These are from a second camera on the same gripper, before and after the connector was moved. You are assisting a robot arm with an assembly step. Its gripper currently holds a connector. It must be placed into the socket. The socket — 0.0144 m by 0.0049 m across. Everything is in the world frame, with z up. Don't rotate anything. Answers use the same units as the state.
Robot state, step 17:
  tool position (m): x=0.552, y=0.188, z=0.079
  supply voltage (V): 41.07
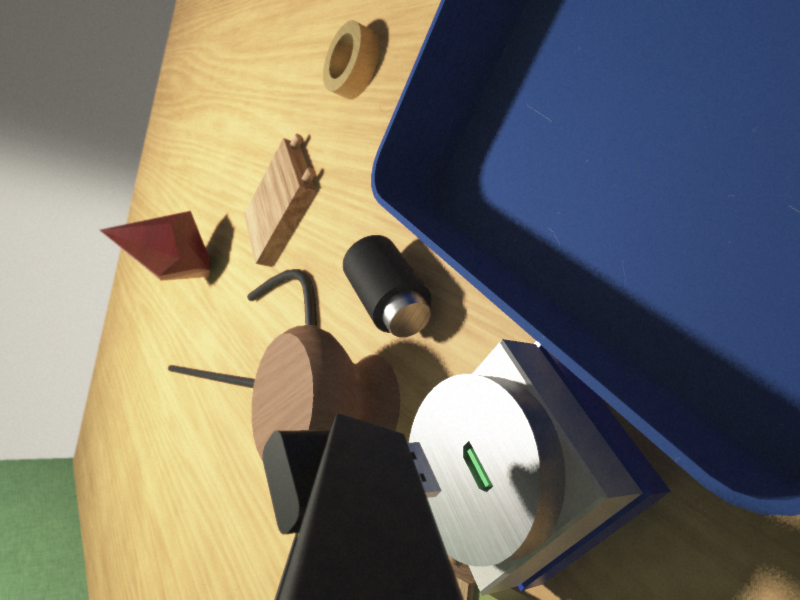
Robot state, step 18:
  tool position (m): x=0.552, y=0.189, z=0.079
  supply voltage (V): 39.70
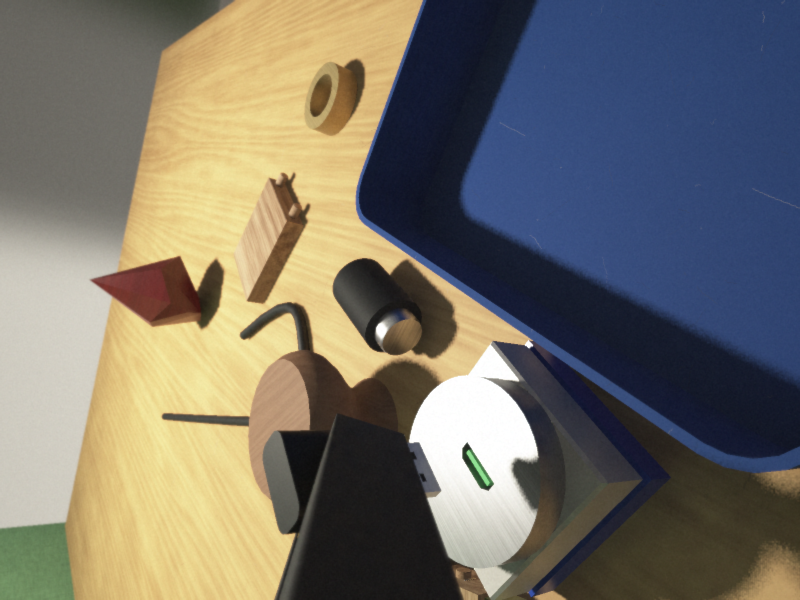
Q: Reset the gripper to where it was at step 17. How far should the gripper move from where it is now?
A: x=0.000, y=-0.001, z=0.000
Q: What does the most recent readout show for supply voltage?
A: 39.70 V
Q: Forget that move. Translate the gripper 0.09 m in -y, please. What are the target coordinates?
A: x=0.552, y=0.099, z=0.079
